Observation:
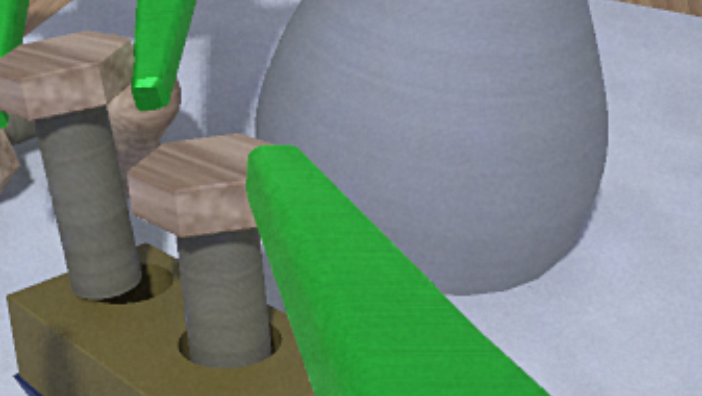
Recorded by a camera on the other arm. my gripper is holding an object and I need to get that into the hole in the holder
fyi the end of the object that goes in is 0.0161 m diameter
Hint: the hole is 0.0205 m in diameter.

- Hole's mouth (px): (128, 282)
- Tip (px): (106, 280)
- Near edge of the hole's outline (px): (131, 303)
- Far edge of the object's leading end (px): (104, 264)
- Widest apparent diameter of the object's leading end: 71 px
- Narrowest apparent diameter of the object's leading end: 33 px
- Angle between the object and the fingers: 64 degrees
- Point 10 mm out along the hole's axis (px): (123, 242)
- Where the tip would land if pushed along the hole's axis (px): (107, 289)
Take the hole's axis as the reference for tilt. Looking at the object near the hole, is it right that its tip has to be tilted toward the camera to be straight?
Yes
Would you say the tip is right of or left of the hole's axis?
Left
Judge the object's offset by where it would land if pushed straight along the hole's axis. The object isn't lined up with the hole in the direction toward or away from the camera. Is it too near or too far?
Too near
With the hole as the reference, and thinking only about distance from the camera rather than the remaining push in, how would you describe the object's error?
Closer to the camera than the target
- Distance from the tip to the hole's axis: 5 mm
